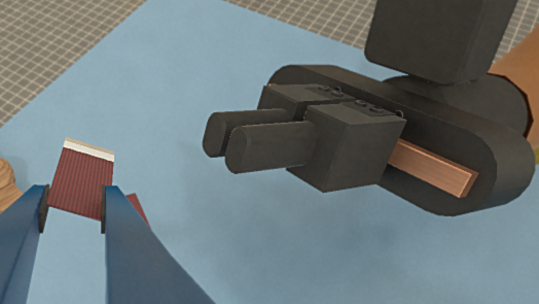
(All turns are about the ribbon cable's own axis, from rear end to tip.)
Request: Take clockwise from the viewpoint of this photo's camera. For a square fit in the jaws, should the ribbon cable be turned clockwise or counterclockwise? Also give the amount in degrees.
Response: counterclockwise, 17 degrees

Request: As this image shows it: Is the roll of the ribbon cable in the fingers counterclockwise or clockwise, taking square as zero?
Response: clockwise

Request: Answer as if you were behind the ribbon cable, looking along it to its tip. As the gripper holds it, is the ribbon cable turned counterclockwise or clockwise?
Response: clockwise
